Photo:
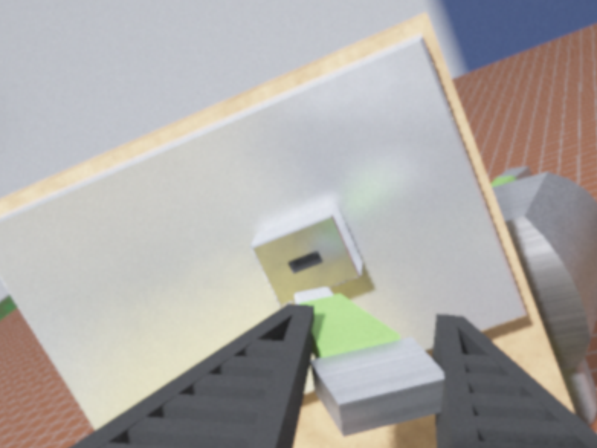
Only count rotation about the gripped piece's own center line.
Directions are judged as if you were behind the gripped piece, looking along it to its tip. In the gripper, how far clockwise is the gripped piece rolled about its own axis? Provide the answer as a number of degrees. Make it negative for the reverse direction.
-11
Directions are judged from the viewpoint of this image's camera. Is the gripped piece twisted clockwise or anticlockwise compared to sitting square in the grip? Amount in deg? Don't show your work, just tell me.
anticlockwise, 11°
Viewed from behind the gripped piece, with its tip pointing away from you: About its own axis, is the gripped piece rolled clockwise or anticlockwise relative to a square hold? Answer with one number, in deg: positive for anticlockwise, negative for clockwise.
11
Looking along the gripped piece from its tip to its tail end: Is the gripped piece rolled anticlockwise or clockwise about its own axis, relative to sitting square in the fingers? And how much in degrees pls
clockwise, 11°
